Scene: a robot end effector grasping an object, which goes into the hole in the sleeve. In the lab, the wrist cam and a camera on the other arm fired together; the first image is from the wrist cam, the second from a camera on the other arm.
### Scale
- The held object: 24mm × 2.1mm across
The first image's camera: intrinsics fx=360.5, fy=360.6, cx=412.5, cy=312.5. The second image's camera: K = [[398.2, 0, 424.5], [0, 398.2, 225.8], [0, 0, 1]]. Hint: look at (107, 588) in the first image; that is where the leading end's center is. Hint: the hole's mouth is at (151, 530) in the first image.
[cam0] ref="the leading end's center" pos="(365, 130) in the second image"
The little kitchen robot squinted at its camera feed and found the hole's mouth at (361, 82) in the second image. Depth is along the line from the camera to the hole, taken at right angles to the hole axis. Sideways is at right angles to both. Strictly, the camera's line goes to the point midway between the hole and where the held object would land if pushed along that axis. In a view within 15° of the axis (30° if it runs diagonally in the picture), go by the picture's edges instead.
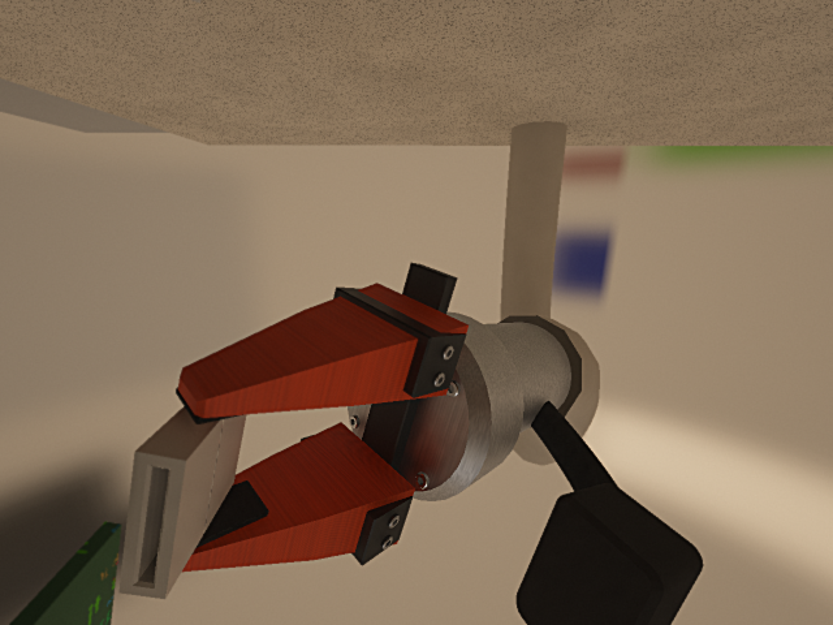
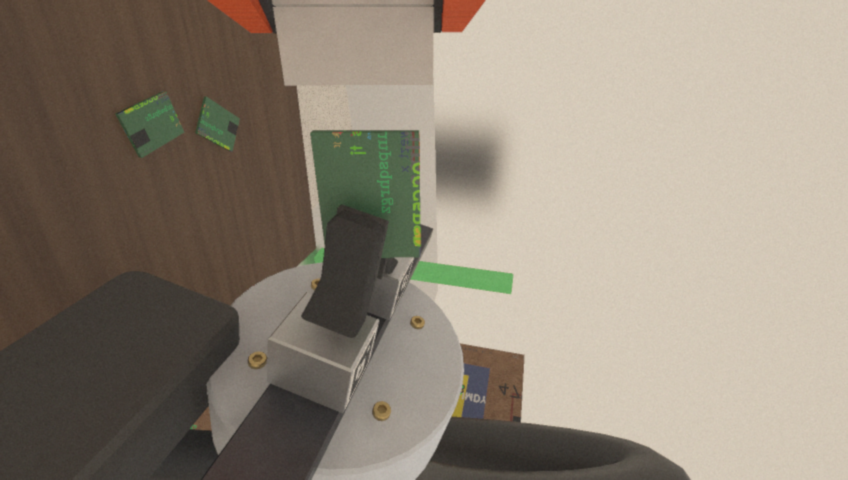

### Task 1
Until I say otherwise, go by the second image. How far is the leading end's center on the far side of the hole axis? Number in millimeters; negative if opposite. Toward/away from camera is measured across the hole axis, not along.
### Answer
-0.2

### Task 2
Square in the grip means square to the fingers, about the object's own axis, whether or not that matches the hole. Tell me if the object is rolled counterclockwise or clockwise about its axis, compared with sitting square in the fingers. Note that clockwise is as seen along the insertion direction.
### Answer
Clockwise

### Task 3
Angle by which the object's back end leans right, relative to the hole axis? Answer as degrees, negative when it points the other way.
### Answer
0

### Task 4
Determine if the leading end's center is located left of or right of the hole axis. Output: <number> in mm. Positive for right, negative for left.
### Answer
+0.1

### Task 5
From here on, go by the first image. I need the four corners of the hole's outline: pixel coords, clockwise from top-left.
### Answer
(150, 468), (167, 471), (151, 586), (136, 583)

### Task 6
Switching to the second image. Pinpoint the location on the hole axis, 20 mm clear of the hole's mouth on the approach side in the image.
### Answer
(367, 173)

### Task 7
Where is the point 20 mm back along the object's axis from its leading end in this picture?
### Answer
(370, 213)

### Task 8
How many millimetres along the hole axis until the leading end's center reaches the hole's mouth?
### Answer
10.0 mm

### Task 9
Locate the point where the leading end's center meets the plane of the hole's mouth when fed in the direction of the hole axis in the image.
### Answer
(362, 82)

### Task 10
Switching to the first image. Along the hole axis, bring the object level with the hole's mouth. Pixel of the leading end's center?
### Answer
(151, 530)
